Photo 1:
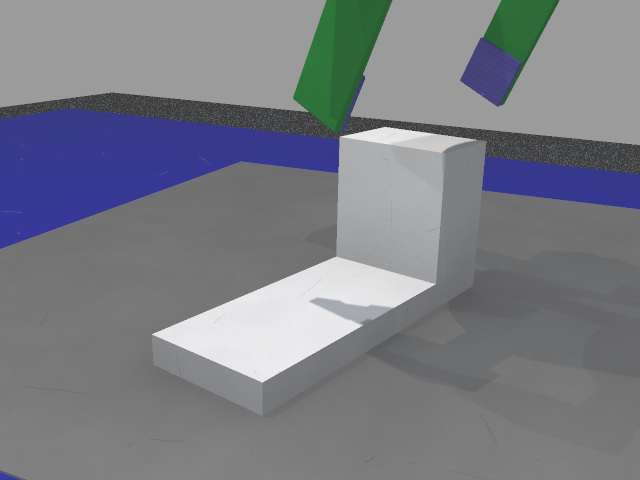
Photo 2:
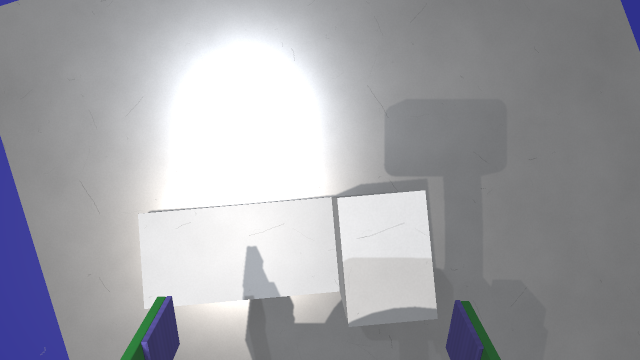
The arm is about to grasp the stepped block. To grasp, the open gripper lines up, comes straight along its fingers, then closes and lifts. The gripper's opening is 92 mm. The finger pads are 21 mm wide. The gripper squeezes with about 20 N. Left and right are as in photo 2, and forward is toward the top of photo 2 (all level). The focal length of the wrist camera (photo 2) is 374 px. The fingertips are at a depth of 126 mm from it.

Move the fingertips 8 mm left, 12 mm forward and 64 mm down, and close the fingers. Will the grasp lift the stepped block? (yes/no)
no

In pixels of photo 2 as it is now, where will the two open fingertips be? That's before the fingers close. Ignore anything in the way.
(207, 253) and (388, 256)

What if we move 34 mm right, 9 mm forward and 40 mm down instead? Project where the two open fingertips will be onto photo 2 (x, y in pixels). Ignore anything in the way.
(287, 269) and (493, 273)

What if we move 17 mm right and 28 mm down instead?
(242, 296) and (465, 300)

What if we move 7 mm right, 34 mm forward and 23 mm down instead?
(216, 214) and (445, 218)

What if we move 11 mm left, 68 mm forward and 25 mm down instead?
(174, 131) and (397, 135)
